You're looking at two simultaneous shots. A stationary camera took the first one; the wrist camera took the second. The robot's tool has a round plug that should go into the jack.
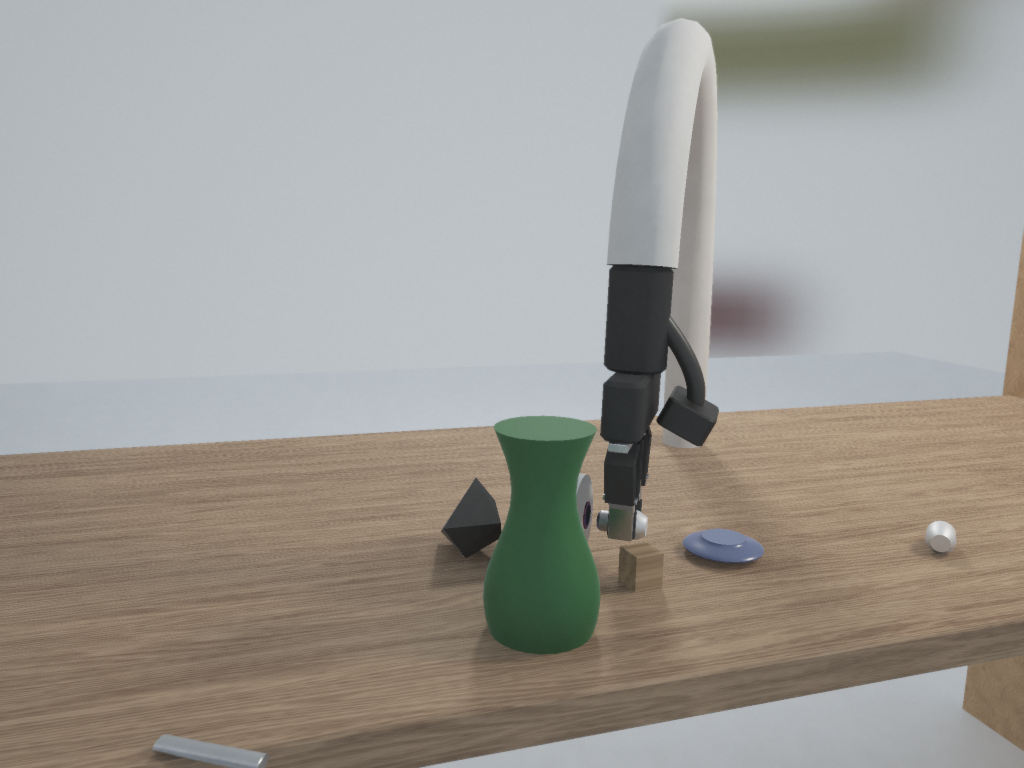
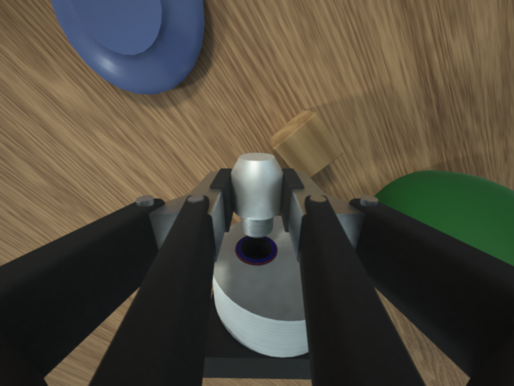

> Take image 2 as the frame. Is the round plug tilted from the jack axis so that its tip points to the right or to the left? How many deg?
right, 2 degrees
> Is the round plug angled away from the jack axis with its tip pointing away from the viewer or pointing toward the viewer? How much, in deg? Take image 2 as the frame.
toward, 1 degree
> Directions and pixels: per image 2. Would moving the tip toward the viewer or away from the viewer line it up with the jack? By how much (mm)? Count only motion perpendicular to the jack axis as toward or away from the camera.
toward, 3 mm
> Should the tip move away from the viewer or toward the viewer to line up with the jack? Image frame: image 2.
toward
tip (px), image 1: [597, 519]
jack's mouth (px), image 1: [587, 515]
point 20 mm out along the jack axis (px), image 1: [612, 518]
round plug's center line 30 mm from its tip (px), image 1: [634, 525]
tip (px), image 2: [257, 231]
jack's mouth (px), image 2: [256, 247]
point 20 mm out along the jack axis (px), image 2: [257, 215]
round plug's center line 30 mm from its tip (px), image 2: [257, 176]
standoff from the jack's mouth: 8 mm
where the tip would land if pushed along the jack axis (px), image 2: [256, 243]
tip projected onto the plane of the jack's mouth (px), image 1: [587, 518]
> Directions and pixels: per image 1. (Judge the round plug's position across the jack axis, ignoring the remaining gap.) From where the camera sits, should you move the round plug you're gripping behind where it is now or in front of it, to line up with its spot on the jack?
In front
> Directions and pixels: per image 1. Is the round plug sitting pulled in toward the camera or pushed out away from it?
Pushed out away from the camera, 1 mm.
